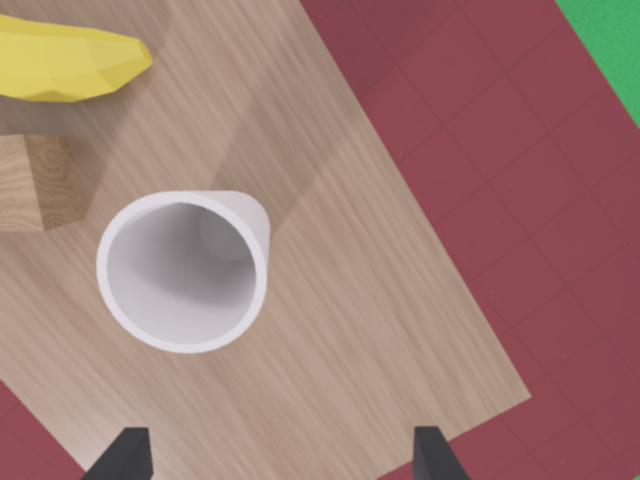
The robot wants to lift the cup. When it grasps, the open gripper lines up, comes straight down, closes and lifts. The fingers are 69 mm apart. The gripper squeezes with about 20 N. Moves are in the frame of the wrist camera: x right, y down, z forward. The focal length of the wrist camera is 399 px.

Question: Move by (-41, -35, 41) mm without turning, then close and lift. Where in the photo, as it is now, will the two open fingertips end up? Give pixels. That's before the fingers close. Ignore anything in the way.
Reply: (86, 296) and (274, 295)

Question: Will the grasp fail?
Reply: No
